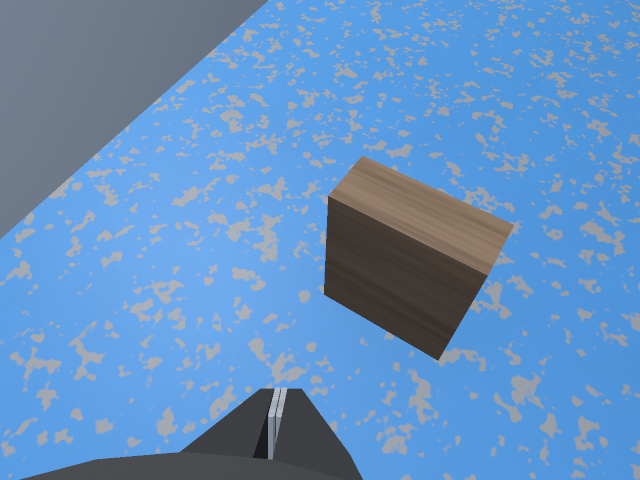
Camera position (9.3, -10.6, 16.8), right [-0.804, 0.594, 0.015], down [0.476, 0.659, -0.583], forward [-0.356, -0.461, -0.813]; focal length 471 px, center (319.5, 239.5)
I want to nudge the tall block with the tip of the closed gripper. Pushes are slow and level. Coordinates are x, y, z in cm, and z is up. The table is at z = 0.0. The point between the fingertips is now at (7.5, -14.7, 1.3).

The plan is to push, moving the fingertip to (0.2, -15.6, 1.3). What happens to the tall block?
It slides, and turns counterclockwise by about 40° (seen from above).

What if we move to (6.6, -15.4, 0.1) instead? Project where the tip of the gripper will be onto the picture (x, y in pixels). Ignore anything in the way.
(292, 390)

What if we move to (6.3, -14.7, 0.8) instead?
(311, 394)

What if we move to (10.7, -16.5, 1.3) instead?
(164, 427)

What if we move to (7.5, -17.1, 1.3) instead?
(242, 353)
